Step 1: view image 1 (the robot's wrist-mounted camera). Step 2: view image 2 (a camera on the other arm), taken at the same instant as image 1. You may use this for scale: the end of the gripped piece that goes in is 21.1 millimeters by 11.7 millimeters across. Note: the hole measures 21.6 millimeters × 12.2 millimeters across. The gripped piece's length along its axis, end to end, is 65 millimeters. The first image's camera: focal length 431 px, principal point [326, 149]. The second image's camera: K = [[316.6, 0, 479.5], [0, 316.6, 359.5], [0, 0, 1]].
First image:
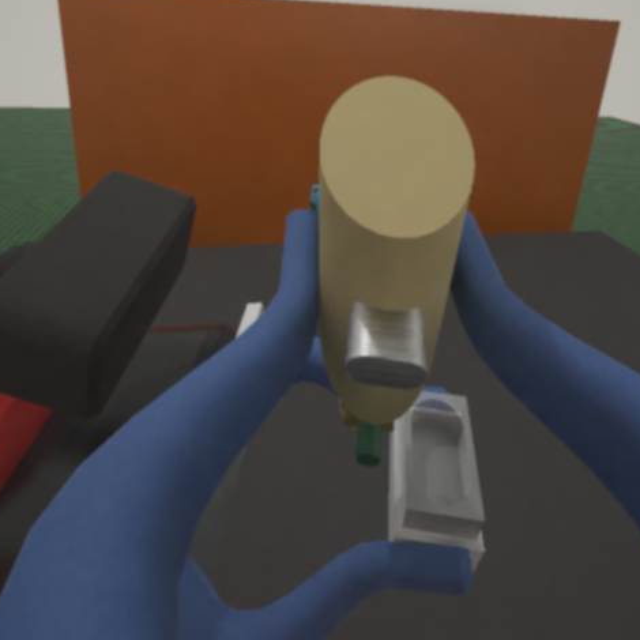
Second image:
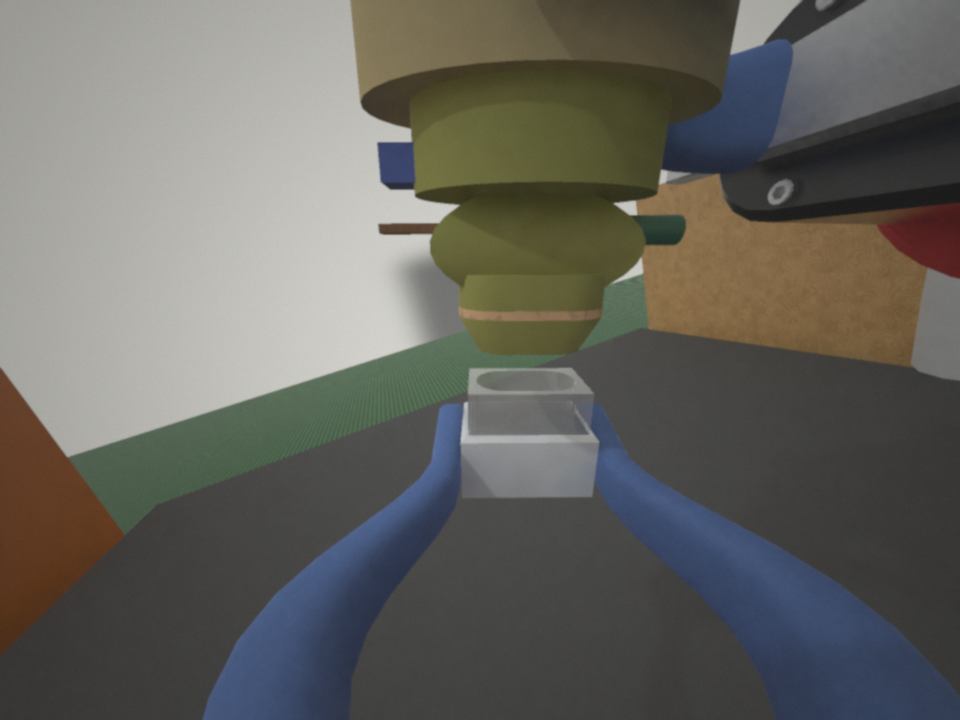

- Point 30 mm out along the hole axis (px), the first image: [461, 366]
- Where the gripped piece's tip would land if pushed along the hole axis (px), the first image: [364, 424]

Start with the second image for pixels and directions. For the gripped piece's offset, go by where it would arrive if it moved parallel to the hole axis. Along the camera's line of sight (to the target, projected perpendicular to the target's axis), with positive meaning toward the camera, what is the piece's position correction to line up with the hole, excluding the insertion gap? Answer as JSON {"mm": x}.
{"mm": -17.1}

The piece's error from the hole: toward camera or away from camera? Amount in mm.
Toward camera, 17.1 mm.
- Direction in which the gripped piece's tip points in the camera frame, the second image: [0.00, 0.95, 0.30]
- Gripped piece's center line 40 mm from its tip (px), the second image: [542, 20]
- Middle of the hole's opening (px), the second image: [525, 380]
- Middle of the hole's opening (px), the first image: [439, 447]
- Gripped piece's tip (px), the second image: [527, 347]

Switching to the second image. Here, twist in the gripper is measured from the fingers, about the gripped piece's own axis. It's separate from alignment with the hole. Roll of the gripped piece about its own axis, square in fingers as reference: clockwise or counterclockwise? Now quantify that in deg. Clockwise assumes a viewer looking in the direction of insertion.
Clockwise, 8°
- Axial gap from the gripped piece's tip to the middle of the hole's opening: 12.1 mm
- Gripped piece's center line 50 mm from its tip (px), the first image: [386, 216]
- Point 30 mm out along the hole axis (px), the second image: [531, 232]
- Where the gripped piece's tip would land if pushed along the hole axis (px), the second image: [524, 416]
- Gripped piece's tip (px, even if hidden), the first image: [367, 394]

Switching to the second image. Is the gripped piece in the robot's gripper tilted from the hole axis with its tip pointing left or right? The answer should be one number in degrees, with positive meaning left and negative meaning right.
0

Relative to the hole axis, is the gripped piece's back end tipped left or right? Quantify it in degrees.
0°

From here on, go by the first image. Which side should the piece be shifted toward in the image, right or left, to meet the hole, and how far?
Right, 17.1 mm

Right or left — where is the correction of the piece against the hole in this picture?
Right
